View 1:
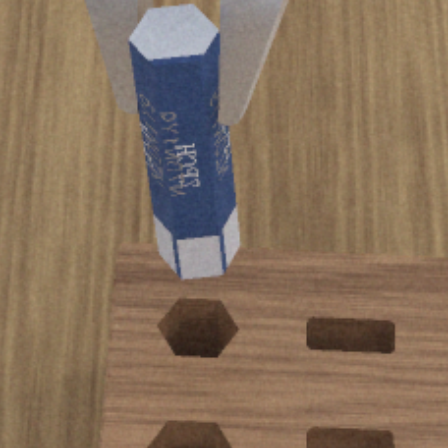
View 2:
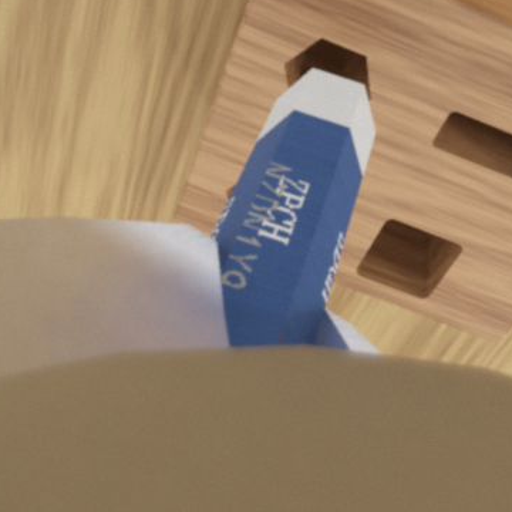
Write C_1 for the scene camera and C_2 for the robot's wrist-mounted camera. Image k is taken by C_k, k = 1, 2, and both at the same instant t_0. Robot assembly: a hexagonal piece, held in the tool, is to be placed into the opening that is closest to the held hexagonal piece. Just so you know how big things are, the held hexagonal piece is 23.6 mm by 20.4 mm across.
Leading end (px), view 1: (199, 249)
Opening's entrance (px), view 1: (198, 327)
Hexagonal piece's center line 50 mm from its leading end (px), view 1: (186, 136)
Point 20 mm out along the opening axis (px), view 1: (199, 286)
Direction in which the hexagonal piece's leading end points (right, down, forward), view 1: [0.07, 0.67, 0.74]
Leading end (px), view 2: (326, 115)
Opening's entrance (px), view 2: (327, 82)
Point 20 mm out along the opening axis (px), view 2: (319, 123)
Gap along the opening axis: 27.8 mm
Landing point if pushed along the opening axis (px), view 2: (337, 56)
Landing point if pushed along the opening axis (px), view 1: (197, 307)
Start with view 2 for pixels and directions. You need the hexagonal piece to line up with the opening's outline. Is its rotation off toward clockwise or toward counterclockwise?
It's off toward counterclockwise.
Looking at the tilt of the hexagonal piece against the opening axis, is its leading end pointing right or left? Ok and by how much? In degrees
Right, 5°
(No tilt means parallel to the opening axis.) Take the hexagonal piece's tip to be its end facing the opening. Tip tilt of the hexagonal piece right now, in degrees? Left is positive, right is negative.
-5°
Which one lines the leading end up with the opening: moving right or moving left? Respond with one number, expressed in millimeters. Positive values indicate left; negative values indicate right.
1.2
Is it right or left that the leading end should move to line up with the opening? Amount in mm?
Left, 1.2 mm
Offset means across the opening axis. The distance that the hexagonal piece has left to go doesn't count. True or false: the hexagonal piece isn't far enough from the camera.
True
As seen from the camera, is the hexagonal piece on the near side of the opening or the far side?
near
